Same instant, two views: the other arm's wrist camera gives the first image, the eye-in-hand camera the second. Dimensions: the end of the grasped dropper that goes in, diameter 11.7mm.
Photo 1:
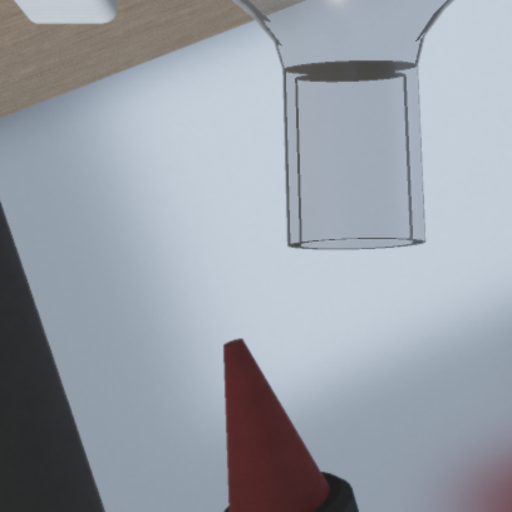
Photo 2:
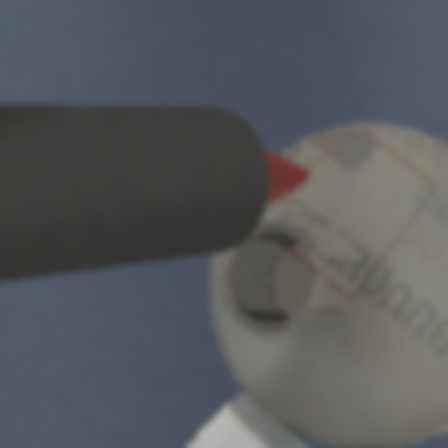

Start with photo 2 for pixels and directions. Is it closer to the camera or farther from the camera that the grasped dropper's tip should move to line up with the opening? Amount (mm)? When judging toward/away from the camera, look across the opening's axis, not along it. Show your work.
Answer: Photo 2: tip at (301, 175), opening at (271, 277)
Photo 1: tip at (233, 342), opening at (356, 243)
Let g be the gap along the axis, d the offset away from photo 2's camera, and s the offset downward in photo 2
s ≈ -13.7 mm
In photo 2 it looks -2.1 mm out along the axis: 0.35 g + 0.93 d + 0.1 s = -2.1
In photo 1 it looks 10.6 mm out along the axis: 1.0 g - 0.07 d + 0.04 s = 10.6
Solving: g = 10.8 mm, d = -4.9 mm
Answer: 4.9 mm farther
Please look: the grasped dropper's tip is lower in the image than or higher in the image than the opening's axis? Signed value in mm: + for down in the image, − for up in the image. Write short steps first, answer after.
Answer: Tip at (301, 175), opening at (271, 277)
Gap along the axis ≈ 10.8 mm
Pushed straight in, it lands at (327, 184)
Its miss has a component of 103.2 px up in the image
Scale that way ≈ 7.54 px/mm
Offset = 103.2 / 7.54 = 13.7 mm
Answer: -13.7
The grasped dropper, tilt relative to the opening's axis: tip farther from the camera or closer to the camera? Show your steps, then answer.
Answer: If it were straight, the grasped dropper would be seen about 20° from end-on
It's seen about 32° from end-on
Its tail end leans 32 - 20 = 12° farther from the camera, so its tip points closer to the camera
Answer: closer
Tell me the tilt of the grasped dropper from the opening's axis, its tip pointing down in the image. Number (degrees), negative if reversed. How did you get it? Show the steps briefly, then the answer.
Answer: Tip at (301, 175)
50 mm back along its center line: (27, 192)
If it were straight, that would be at (126, 114)
The difference has a component of 96.8 px down in the image
At about 10.74 px/mm, that's 96.8 / 10.74 = 9.0 mm
Its tail end leans asin(9.0 / 50) = 10° that way, so its tip points up in the image
Answer: -10
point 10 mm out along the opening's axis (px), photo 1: (359, 335)
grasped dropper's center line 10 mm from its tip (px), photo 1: (257, 428)
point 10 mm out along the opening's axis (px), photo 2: (244, 273)
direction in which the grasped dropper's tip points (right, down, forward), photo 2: [0.60, -0.20, 0.78]
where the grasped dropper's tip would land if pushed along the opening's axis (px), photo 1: (231, 245)
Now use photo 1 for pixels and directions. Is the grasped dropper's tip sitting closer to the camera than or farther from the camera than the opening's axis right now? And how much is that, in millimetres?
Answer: 3.2 mm farther
